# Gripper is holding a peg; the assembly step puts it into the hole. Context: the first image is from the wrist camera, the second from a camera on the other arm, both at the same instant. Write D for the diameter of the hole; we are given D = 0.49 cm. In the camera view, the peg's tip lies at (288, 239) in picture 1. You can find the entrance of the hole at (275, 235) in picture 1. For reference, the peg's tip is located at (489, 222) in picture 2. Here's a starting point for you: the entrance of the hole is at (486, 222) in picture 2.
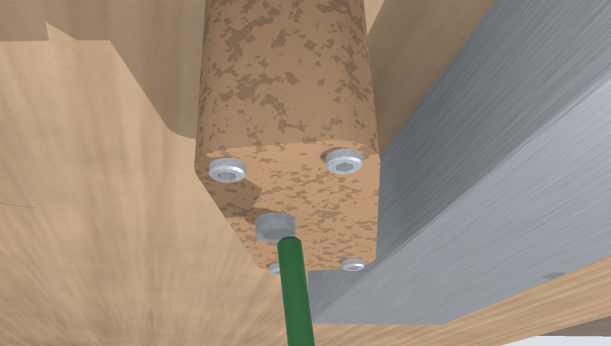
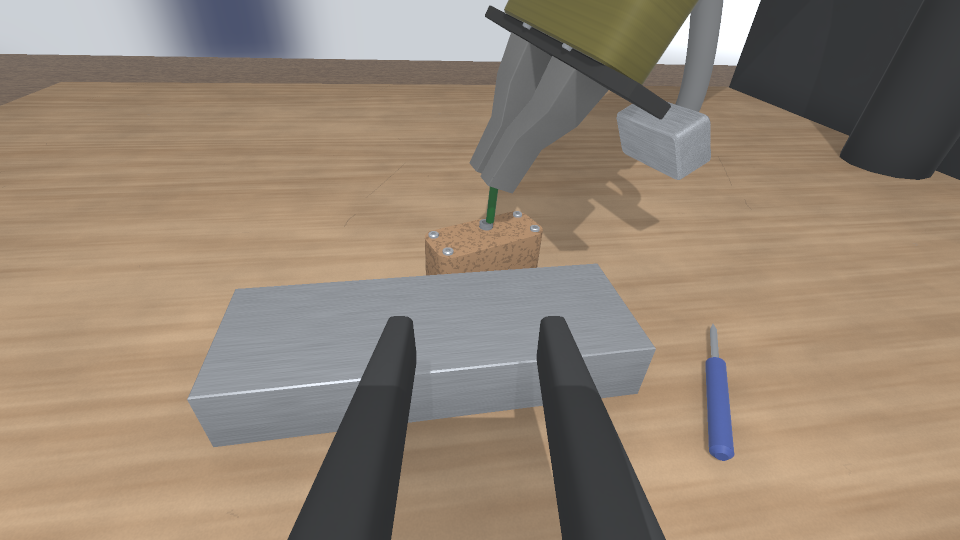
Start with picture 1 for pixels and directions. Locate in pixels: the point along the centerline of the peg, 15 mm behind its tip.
(298, 319)
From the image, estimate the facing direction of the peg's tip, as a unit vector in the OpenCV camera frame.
[-0.13, -0.90, 0.43]
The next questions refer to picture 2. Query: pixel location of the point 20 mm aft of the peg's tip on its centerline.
(493, 191)
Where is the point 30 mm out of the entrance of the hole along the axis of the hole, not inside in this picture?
(489, 172)
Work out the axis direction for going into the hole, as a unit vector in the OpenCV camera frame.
[-0.04, 0.81, 0.58]
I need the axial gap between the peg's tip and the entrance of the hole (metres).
0.0012 m
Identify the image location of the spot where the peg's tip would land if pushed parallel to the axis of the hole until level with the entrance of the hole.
(489, 224)
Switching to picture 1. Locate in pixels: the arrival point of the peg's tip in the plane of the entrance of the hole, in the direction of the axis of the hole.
(288, 233)
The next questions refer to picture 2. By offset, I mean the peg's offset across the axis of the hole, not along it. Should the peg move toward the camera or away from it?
away
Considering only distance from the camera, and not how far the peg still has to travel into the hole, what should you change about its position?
Move it farther from the camera
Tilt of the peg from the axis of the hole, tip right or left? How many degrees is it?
left, 2°
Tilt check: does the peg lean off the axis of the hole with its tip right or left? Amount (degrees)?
left, 2°
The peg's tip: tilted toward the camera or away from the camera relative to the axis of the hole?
away
